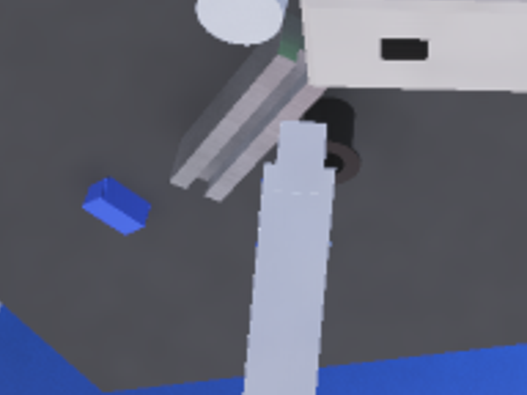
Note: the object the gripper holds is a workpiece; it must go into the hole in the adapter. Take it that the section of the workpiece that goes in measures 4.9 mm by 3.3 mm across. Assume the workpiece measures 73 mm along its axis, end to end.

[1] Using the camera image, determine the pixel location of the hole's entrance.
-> (404, 49)
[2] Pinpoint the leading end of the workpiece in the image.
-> (302, 128)
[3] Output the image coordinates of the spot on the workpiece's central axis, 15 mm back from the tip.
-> (290, 263)
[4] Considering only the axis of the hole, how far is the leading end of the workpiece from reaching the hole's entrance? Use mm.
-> 10.3 mm
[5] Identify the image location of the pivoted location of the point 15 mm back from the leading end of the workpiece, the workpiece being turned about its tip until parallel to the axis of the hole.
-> (288, 257)
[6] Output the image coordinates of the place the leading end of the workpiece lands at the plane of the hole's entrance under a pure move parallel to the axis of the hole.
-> (311, 55)
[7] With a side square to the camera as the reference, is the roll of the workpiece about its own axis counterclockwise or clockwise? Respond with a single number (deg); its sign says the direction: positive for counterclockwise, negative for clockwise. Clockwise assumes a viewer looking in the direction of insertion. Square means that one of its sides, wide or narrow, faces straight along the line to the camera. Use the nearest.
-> -3
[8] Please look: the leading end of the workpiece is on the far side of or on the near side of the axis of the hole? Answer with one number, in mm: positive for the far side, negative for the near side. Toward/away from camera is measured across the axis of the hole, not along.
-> 2.2
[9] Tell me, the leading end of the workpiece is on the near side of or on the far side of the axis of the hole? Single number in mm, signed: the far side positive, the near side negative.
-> 2.2
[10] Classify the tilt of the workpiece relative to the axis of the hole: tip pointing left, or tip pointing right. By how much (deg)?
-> 1 degree left
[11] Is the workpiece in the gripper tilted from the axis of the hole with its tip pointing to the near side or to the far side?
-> Near side
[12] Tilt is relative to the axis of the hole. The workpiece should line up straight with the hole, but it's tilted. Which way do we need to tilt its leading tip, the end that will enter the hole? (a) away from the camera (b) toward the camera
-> a
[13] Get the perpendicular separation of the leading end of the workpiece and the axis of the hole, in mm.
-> 11.1
